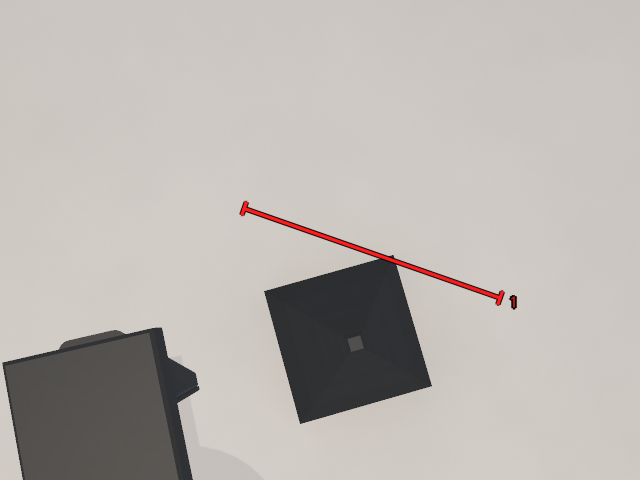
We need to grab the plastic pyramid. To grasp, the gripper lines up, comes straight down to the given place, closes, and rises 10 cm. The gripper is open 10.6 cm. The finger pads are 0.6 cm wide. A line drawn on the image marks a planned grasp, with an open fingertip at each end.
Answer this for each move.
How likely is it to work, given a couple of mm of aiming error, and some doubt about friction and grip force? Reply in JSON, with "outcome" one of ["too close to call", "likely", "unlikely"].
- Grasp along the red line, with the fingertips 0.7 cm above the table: {"outcome": "unlikely"}
